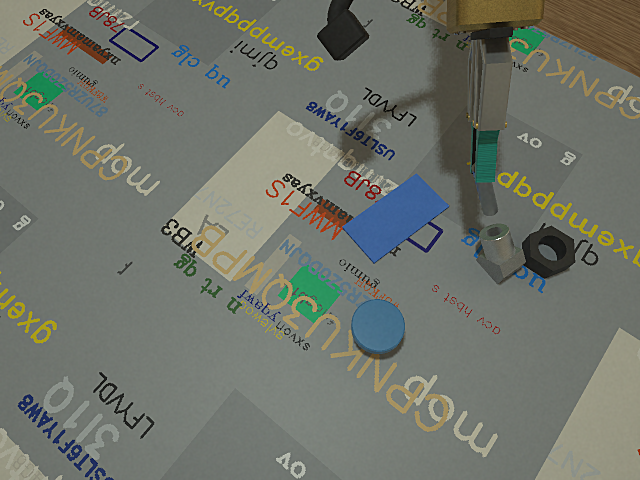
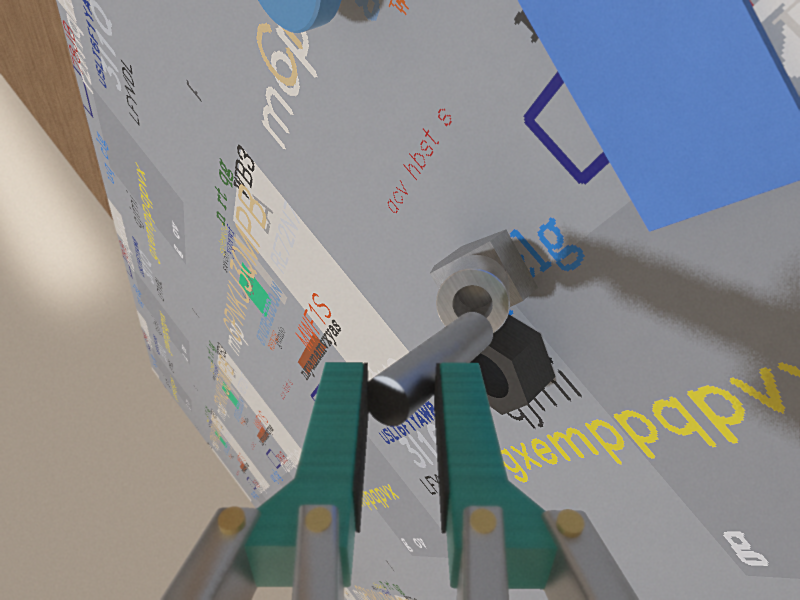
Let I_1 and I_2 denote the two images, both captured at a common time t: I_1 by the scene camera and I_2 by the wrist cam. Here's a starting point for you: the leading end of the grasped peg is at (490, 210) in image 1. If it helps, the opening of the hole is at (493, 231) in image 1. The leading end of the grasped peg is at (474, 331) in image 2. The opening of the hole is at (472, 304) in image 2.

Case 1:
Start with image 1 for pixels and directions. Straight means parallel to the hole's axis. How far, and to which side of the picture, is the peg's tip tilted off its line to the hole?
2° to the left

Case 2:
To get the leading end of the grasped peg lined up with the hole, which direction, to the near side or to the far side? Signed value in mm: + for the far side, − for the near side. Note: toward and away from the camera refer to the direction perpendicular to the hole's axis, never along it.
-2.0

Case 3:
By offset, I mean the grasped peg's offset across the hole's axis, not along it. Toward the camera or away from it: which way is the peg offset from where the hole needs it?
Away

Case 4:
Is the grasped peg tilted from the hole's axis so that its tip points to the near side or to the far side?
far side

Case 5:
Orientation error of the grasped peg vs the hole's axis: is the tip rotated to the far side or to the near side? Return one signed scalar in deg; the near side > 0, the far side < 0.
-19

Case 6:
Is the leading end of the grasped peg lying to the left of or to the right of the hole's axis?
right
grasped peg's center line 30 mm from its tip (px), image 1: (484, 186)
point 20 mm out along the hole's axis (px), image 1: (488, 212)
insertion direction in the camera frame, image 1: [0.40, 0.80, 0.44]
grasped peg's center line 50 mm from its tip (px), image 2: (393, 395)
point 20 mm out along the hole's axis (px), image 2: (468, 323)
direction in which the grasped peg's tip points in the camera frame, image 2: [0.50, -0.26, 0.83]
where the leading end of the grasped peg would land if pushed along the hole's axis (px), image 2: (477, 311)
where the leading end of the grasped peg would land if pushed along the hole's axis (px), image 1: (496, 229)

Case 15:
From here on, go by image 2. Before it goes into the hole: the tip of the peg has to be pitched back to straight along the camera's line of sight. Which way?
Away from the lens

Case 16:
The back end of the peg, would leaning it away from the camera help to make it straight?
No
